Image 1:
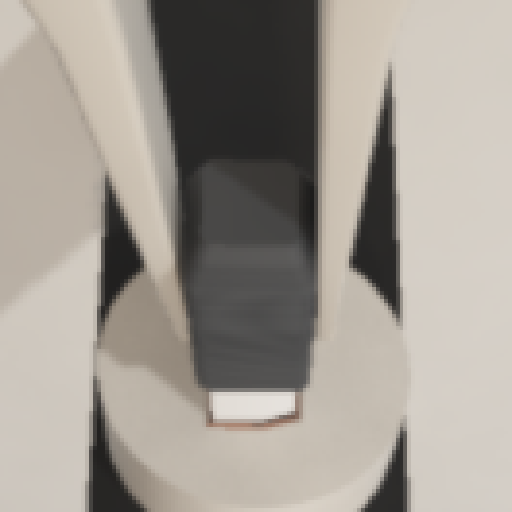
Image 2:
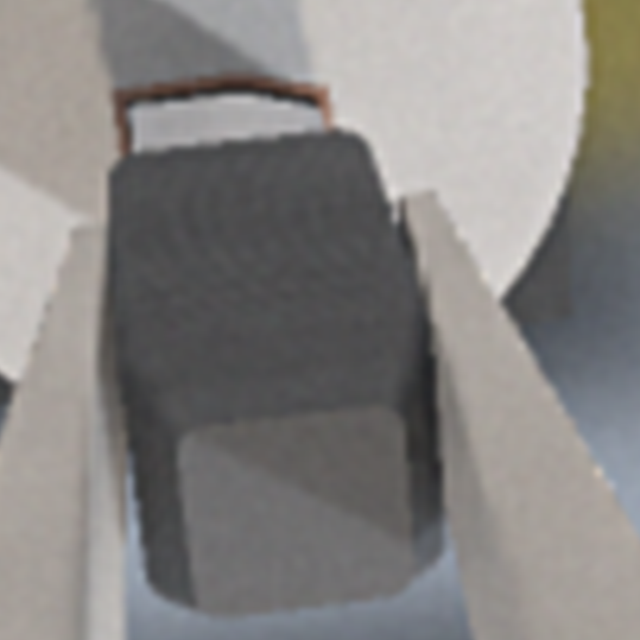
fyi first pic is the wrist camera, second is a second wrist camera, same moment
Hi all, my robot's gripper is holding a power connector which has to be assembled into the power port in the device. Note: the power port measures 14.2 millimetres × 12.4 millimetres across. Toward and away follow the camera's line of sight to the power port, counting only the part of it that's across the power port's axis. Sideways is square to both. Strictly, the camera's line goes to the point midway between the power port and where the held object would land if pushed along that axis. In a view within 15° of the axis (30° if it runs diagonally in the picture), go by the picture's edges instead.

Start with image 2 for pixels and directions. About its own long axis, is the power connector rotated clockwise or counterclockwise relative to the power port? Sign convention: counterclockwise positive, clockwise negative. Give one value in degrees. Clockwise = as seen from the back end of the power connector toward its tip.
0
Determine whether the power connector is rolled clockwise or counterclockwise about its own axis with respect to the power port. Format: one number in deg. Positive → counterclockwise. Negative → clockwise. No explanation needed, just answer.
0
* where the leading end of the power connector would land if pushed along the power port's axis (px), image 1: (254, 392)
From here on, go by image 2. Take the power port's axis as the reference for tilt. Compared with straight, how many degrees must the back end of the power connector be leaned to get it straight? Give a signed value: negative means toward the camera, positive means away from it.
-3°
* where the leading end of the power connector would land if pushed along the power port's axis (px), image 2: (230, 166)
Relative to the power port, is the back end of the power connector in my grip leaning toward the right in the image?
No
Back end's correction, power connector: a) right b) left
a
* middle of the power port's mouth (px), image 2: (229, 166)
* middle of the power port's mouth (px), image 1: (254, 391)
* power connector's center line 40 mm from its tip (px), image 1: (251, 245)
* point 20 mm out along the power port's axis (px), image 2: (267, 260)
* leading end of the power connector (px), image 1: (254, 389)
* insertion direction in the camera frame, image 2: [-0.14, -0.40, 0.91]
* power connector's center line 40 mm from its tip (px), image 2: (282, 435)
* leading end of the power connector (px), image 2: (231, 170)
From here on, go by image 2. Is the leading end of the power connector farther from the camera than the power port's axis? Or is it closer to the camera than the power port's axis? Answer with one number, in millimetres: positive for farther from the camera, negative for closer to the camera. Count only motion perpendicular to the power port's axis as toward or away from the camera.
0.0
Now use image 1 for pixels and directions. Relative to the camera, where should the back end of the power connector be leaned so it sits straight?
Away from the camera
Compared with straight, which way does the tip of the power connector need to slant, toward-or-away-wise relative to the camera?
Toward the camera
